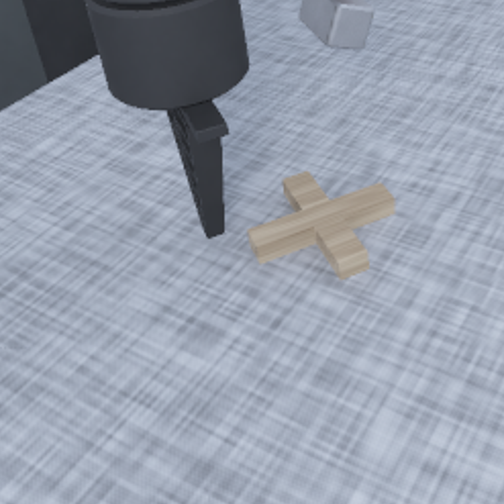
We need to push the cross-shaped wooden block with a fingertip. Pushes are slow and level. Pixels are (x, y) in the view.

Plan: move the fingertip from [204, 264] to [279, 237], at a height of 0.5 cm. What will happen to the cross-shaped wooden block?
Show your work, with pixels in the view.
In the view, it goes mostly right.
The center of mass is at [323, 221].
The push's line passes through the center of mass.
Pushing right, through the center of mass, slides it with almost no turn.
Answer: It slides along with almost no turn.
